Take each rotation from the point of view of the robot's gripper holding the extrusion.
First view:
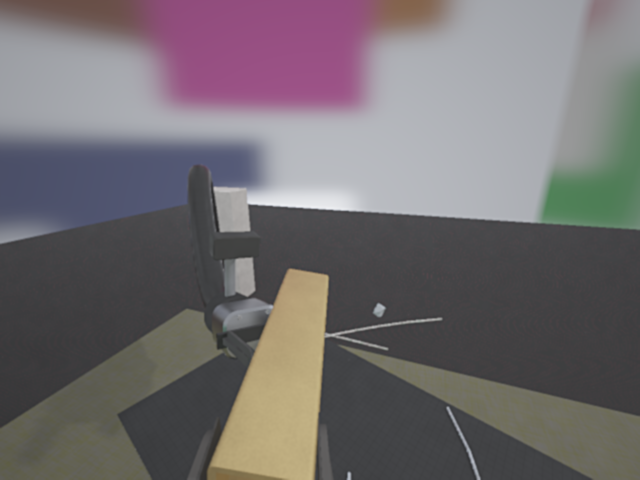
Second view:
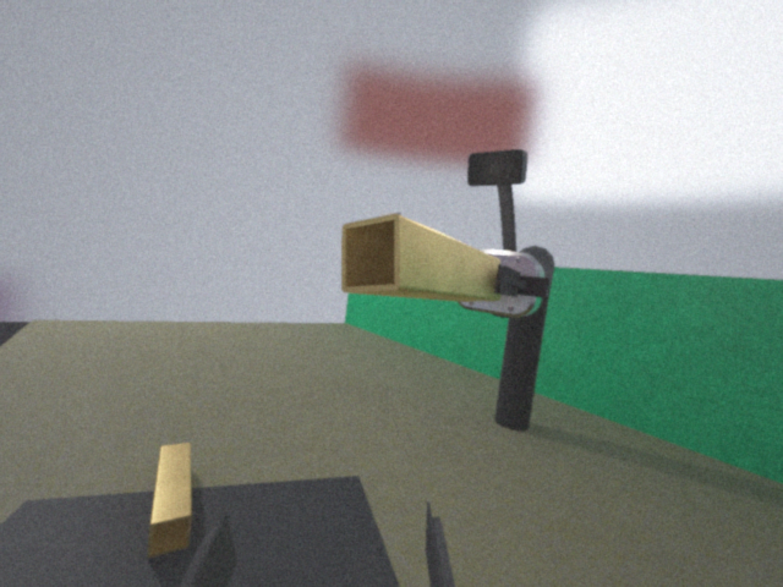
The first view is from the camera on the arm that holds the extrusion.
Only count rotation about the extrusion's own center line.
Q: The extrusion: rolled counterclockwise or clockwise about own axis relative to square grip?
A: clockwise

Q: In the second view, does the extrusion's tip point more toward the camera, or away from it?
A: toward

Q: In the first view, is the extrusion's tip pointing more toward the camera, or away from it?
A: away
